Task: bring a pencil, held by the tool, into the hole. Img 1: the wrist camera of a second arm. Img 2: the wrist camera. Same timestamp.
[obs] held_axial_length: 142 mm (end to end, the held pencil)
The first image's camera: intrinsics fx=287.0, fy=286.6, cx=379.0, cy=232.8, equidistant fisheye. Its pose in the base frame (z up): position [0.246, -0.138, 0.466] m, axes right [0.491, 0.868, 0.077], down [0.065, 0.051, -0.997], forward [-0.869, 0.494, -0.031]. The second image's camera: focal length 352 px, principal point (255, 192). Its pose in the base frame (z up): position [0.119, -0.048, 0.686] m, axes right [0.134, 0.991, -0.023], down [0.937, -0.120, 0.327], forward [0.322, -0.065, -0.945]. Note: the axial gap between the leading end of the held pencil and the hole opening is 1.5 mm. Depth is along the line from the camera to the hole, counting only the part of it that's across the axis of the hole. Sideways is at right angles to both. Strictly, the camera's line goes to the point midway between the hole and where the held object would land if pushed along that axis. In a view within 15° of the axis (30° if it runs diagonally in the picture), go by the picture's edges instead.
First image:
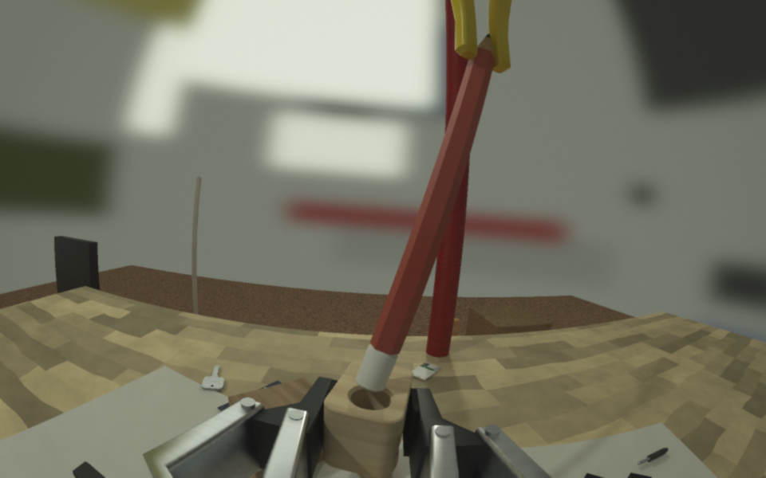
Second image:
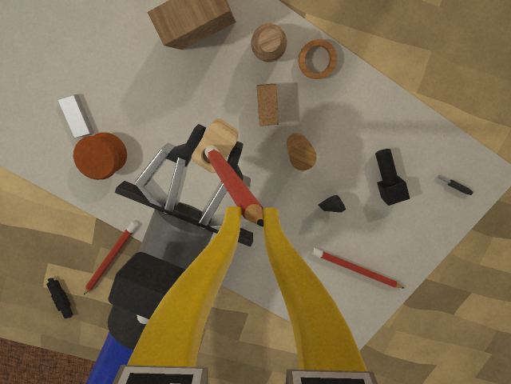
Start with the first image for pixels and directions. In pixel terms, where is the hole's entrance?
(371, 396)

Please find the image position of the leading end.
(369, 385)

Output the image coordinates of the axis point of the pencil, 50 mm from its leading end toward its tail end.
(424, 242)

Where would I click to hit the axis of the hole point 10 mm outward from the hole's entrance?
(374, 370)

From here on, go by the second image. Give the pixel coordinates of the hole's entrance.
(210, 156)

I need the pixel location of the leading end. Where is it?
(210, 151)

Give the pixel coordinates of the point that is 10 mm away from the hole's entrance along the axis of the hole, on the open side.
(208, 159)

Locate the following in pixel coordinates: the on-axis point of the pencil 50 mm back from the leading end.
(222, 168)

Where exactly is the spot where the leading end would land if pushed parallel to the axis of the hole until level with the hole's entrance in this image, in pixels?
(211, 150)

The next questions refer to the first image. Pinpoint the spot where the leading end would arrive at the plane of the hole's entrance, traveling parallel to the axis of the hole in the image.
(368, 389)

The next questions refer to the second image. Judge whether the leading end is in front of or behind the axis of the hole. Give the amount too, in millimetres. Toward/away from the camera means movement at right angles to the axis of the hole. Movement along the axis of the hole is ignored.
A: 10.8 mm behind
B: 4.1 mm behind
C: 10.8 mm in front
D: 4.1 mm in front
D

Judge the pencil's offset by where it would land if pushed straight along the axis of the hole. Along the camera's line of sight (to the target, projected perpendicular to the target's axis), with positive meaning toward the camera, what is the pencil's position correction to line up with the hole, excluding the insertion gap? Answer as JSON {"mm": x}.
{"mm": -4.1}
